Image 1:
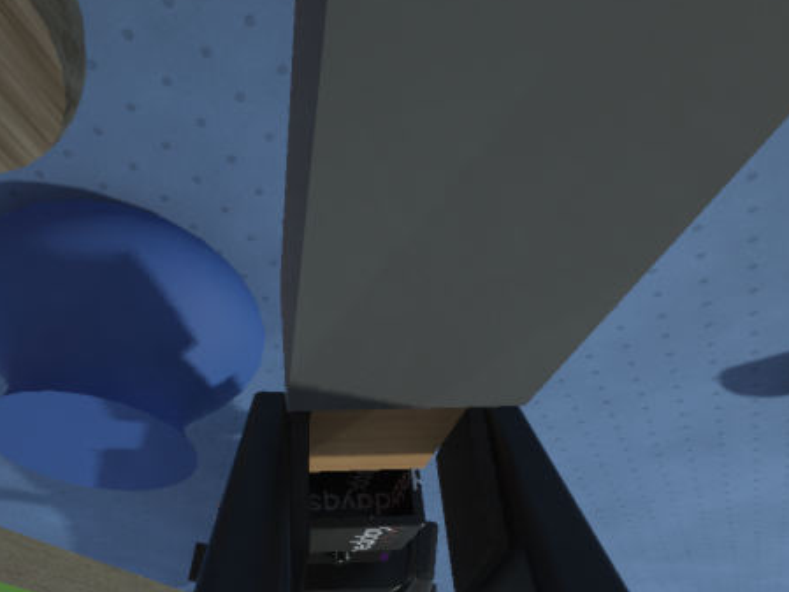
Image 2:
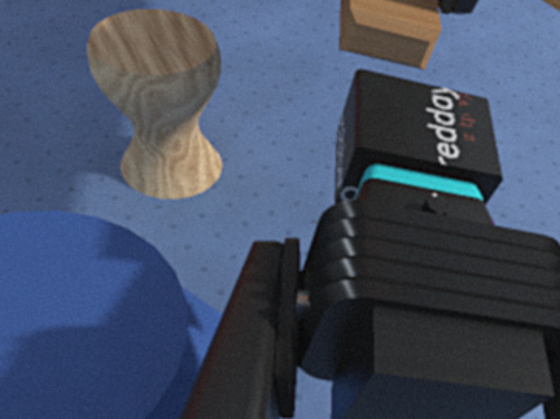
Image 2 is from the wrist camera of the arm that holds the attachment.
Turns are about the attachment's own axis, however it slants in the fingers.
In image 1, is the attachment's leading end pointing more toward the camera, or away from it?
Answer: Toward
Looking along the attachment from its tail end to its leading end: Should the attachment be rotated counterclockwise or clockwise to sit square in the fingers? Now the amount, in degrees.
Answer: 12° counterclockwise
